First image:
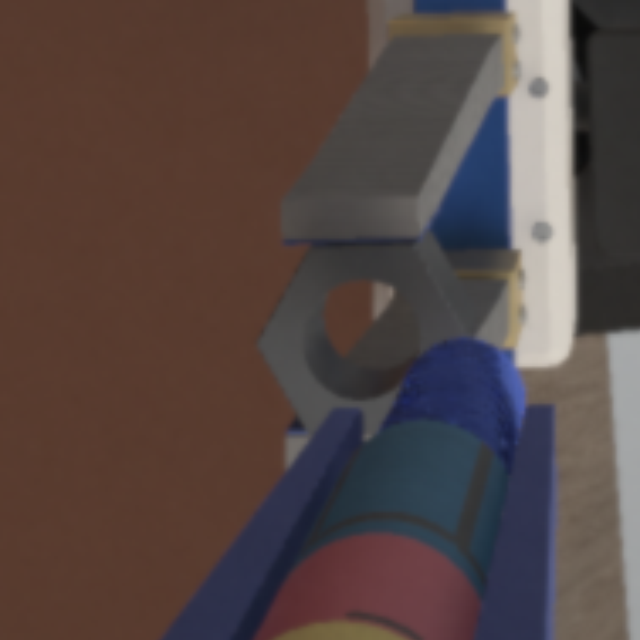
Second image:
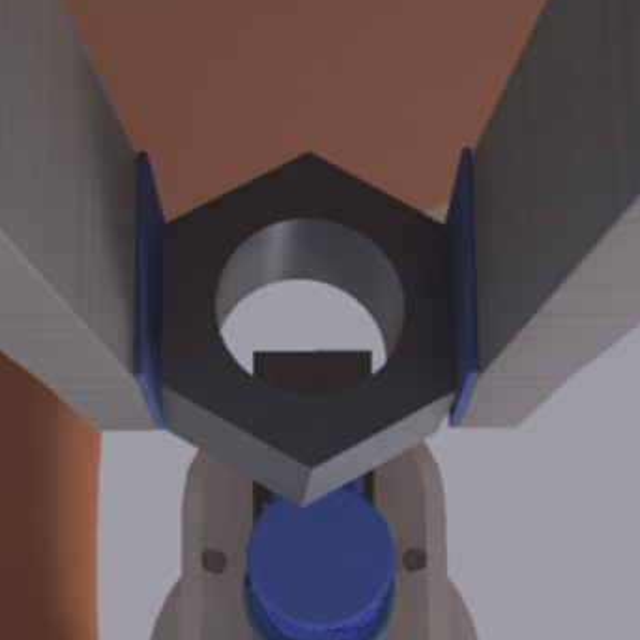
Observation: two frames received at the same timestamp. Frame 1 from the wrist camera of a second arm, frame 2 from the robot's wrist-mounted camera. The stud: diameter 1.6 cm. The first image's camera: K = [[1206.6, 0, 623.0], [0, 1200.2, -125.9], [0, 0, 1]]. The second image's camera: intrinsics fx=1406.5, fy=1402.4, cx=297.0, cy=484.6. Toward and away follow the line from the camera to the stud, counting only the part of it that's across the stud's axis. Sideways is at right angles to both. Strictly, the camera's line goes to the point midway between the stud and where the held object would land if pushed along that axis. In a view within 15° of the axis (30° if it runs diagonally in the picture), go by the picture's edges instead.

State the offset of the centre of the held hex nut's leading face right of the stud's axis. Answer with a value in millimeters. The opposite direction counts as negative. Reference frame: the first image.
-16
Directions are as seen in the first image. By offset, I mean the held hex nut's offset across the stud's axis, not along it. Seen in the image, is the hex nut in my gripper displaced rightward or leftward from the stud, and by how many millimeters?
Leftward, 16 mm
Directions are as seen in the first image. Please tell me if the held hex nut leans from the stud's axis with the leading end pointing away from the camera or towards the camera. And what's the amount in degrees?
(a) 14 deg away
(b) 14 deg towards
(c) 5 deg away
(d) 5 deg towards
d
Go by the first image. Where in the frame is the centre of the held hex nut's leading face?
(361, 340)
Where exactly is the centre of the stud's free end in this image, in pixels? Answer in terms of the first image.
(464, 396)
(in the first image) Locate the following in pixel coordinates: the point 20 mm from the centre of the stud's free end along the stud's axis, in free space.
(484, 339)
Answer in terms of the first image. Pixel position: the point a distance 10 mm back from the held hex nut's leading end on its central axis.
(374, 320)
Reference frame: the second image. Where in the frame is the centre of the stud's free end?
(320, 554)
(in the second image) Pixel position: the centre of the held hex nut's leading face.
(300, 358)
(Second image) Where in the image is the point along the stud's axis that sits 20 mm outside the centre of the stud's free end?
(322, 517)
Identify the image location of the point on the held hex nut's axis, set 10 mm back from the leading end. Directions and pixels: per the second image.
(307, 320)
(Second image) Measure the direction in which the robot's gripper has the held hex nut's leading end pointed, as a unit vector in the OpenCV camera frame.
[-0.06, 0.25, 0.97]
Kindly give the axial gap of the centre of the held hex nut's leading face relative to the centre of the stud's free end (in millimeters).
15
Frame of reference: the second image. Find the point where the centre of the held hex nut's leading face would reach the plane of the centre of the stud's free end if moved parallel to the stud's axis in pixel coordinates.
(301, 402)
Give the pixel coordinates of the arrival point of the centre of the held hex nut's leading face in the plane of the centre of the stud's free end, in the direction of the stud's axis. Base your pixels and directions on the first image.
(334, 384)
